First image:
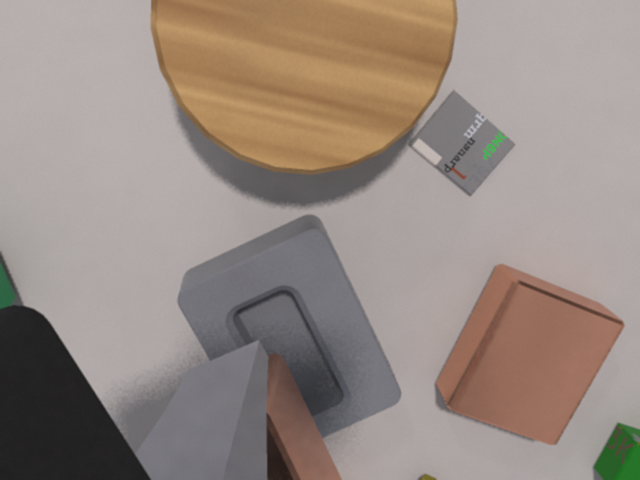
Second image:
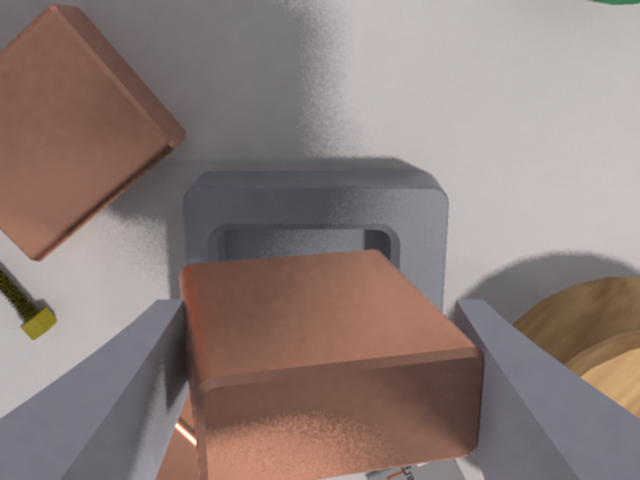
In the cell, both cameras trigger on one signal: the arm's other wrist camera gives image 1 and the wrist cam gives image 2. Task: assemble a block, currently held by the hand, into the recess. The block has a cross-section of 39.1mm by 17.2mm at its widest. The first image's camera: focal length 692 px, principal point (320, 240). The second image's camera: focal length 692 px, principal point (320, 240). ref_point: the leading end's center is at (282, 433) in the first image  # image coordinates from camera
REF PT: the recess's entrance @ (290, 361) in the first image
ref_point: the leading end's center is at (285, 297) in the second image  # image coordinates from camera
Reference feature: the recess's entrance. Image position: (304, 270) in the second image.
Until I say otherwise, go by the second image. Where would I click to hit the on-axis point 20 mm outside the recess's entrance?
(301, 304)

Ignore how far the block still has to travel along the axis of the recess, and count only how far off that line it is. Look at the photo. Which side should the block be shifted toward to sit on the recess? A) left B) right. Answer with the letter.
B

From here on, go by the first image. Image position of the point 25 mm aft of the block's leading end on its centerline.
(275, 476)

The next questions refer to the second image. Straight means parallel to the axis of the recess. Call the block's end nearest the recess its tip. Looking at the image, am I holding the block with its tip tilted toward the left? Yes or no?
Yes

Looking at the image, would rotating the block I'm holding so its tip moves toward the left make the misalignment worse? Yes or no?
Yes

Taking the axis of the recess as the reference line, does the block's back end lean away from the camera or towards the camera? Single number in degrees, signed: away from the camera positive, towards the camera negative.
-2

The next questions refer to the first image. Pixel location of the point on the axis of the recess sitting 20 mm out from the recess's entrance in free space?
(294, 397)

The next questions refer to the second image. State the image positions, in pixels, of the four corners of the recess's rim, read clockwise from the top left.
(215, 232), (392, 232), (389, 307), (218, 307)

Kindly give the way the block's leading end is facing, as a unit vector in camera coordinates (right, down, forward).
[-0.24, -0.29, 0.93]

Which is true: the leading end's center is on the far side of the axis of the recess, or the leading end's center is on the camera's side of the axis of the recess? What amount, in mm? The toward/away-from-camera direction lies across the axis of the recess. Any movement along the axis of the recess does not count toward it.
camera's side, 5 mm

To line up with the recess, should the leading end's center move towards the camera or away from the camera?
away

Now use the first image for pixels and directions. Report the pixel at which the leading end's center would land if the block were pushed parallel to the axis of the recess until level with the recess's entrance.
(277, 377)

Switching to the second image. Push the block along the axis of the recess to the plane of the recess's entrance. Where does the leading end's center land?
(291, 248)

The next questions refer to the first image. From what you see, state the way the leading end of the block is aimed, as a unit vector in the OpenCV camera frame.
[0.01, -0.08, 1.00]

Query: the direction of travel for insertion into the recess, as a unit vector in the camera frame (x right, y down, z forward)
[-0.10, -0.29, 0.95]

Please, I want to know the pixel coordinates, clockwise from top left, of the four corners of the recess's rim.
(228, 316), (289, 288), (348, 403), (291, 430)

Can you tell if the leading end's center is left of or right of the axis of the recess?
left

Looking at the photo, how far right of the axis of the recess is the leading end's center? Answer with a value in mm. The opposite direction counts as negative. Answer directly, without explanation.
-4
